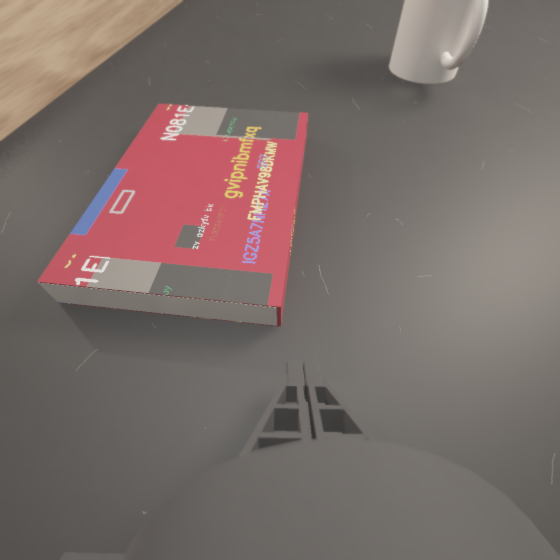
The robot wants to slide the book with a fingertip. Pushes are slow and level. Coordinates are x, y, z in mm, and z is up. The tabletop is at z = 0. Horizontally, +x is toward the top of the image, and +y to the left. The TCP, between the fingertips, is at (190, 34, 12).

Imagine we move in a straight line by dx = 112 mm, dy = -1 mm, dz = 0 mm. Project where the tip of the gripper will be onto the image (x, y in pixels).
(296, 206)

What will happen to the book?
It slides along with almost no turn.

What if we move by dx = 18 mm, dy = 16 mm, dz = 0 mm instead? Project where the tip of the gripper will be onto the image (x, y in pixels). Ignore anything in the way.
(268, 333)
